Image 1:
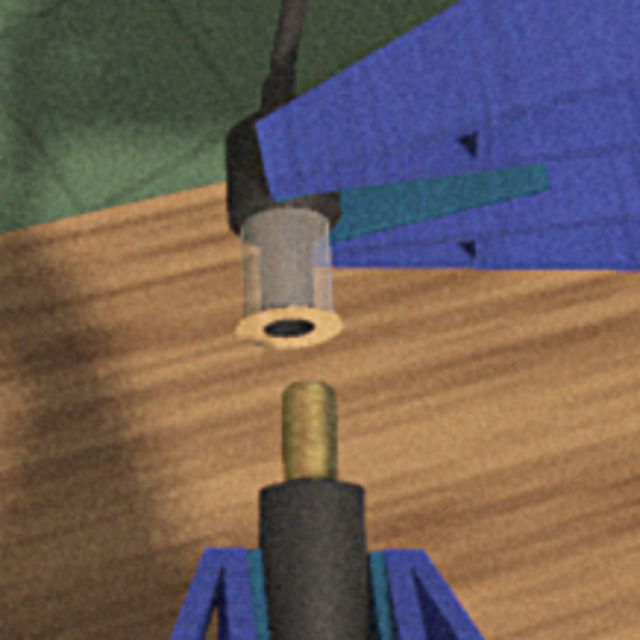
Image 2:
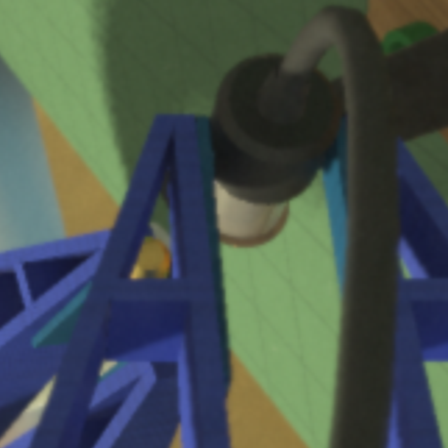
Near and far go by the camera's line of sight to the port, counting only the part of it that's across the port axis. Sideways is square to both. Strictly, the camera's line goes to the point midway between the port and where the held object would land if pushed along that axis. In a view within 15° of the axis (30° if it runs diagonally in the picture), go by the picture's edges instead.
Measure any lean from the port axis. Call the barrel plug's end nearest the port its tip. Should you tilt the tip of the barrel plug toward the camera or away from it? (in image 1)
away
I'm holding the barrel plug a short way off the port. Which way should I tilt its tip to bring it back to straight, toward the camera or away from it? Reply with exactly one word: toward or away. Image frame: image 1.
away
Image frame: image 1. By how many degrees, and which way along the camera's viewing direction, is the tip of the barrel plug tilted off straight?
3° toward the camera
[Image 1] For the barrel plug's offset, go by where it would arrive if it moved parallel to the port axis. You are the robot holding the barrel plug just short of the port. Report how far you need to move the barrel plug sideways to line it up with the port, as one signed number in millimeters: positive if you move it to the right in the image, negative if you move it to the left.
-1.8 mm
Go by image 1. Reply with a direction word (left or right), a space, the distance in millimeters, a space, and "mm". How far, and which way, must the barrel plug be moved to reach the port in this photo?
left 1.8 mm
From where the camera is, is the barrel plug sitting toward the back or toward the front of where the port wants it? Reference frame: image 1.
front
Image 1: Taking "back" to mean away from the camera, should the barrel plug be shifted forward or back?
back
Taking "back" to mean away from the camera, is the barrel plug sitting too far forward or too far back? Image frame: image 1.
too far forward
